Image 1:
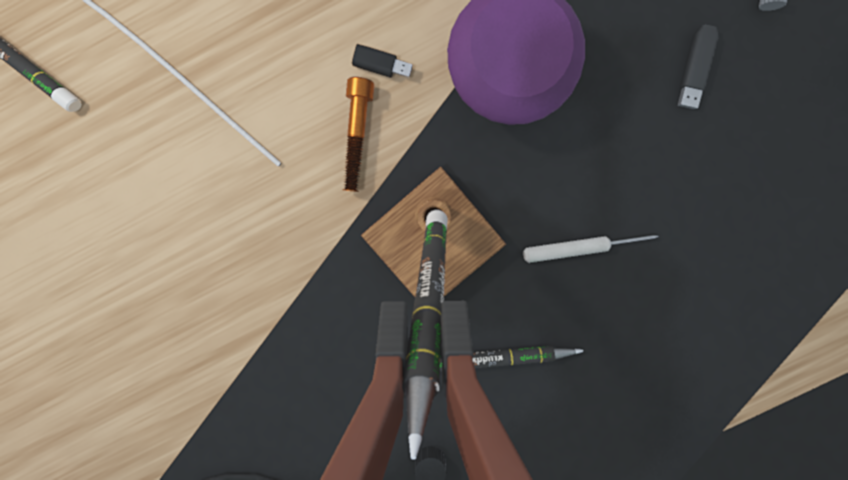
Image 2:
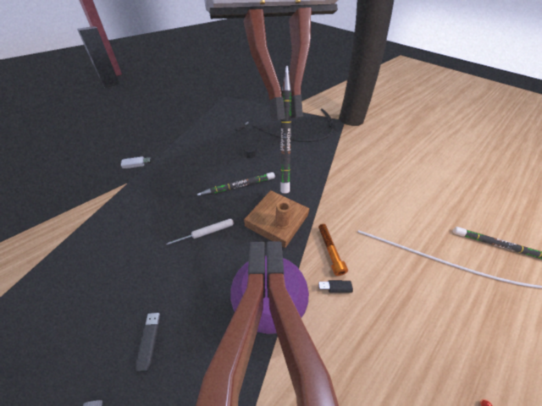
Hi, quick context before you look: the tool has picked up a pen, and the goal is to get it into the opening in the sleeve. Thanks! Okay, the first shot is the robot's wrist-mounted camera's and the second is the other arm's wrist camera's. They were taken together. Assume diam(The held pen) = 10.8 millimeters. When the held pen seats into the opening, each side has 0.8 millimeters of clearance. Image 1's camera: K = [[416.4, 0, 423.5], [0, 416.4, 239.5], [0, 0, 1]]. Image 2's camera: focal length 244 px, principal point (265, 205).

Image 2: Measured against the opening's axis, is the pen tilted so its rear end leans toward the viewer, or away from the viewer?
away

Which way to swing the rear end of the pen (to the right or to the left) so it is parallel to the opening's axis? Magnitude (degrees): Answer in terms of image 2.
6° right

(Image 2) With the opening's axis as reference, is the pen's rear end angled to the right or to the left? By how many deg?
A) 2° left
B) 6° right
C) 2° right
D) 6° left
D

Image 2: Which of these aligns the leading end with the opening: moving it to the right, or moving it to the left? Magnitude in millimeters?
0.8 mm right

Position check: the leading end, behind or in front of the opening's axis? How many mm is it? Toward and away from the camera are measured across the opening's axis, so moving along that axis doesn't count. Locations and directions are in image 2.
0.4 mm in front

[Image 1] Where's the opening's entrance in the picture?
(434, 216)

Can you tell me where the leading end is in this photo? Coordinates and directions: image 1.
(437, 218)

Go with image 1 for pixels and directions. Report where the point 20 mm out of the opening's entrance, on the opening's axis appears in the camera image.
(435, 218)

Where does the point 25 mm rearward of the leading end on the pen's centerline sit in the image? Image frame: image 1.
(434, 241)

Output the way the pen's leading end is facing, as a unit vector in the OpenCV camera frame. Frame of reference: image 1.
[0.07, -0.48, 0.88]

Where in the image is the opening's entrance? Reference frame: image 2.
(283, 206)

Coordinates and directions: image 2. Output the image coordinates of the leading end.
(285, 191)

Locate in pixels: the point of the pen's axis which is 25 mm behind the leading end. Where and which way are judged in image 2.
(285, 172)

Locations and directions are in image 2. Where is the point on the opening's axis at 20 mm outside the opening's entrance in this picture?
(285, 195)

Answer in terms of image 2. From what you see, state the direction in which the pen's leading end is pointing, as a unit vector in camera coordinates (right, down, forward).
[0.02, 0.91, 0.42]

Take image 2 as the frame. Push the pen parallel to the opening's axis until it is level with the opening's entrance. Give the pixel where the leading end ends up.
(283, 206)

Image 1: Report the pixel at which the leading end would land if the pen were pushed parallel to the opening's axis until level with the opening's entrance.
(435, 216)

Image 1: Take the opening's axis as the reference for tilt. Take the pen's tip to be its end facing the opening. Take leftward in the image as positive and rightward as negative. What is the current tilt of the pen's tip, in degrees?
-4°
